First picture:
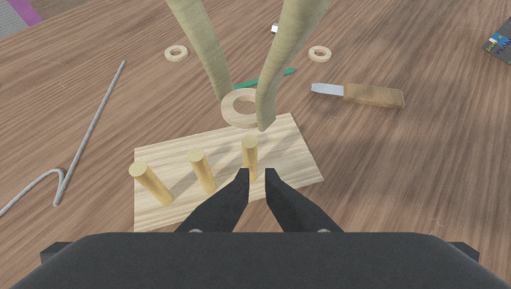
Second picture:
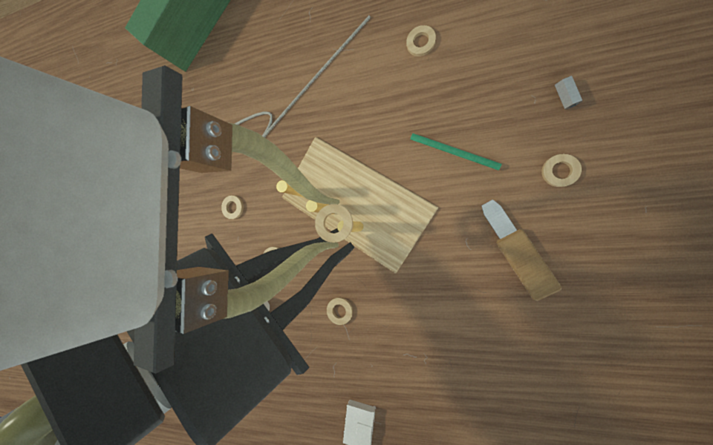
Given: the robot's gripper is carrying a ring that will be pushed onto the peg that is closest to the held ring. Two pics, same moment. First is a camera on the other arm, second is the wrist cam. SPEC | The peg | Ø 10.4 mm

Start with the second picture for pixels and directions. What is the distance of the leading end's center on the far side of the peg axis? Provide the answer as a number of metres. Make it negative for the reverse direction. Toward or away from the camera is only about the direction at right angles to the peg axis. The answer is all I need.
-0.0017
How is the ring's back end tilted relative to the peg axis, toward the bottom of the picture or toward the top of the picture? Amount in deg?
up, 2°
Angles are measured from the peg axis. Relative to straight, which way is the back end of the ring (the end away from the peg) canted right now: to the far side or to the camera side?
Camera side
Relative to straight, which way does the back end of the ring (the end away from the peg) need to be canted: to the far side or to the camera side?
Far side
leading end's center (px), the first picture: [247, 110]
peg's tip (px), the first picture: [249, 141]
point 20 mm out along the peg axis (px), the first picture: [248, 121]
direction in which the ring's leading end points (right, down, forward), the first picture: [-0.01, 0.61, 0.79]
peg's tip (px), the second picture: [343, 226]
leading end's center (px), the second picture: [334, 223]
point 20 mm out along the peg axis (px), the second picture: [335, 226]
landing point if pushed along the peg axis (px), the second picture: [345, 223]
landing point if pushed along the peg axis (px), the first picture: [248, 137]
